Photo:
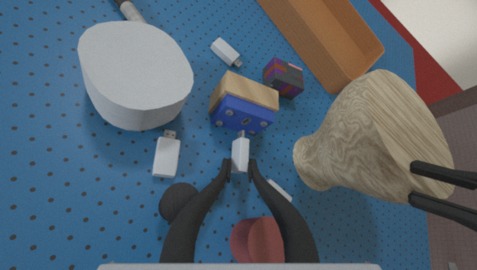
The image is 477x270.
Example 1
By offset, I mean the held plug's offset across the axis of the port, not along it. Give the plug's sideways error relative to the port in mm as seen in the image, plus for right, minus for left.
-3.1 mm
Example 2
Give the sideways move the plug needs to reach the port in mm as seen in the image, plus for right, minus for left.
+3.1 mm
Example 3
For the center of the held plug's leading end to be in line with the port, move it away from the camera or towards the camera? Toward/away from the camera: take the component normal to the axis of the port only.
towards
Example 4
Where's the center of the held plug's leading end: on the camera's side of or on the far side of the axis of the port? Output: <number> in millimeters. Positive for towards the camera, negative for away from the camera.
-7.3
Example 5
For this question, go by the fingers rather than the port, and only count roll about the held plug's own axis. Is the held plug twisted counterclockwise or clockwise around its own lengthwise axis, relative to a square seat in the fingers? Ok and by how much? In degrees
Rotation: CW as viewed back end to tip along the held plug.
Unclear from this view: somewhere between 61.0° clockwise and 18.0° clockwise. I'd look again from closer, or from another side.
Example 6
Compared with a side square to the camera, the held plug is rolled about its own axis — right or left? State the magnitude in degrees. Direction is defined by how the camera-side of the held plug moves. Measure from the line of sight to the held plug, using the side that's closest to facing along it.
Unclear from this view: probably between 10.0° right and 53.0° right. A closer look or another angle would help.
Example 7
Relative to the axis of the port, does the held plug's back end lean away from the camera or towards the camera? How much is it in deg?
away, 8.2°
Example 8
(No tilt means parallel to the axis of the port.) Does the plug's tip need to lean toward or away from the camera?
It needs to lean away from the camera.
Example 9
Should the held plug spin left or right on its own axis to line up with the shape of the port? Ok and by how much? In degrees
Hard to tell from this view: probably between 11.0° left and 32.0° right. A closer look or another angle would help.
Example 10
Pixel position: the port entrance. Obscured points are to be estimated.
x=246, y=121
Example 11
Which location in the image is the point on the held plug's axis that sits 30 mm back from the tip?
x=239, y=170
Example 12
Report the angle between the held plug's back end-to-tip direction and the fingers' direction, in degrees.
53.1°
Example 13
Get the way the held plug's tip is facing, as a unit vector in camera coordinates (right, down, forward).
[0.05, -0.95, 0.30]
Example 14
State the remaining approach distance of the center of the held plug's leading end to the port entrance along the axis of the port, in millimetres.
5.0 mm
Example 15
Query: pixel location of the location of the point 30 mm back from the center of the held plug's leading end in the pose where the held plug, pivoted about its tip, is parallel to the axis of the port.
x=238, y=168
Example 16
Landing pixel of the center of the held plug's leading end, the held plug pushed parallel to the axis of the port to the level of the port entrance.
x=241, y=125
